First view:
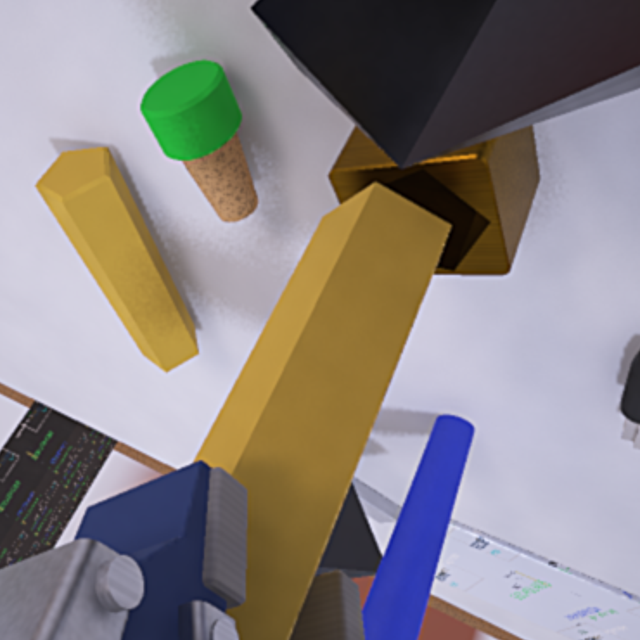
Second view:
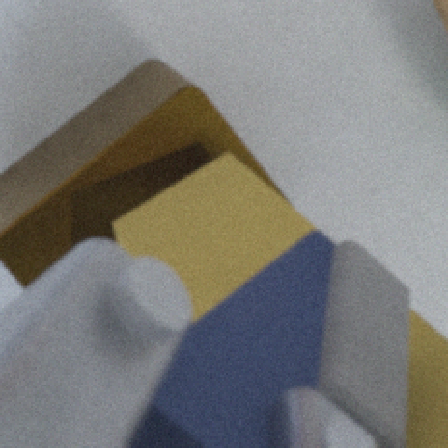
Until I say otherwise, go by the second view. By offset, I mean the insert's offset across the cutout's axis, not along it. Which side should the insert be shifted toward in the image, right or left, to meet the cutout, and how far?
Left, 5 mm
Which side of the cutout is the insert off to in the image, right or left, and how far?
Right, 5 mm
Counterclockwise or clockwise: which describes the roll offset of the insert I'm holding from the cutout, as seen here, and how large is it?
Counterclockwise, 10°.
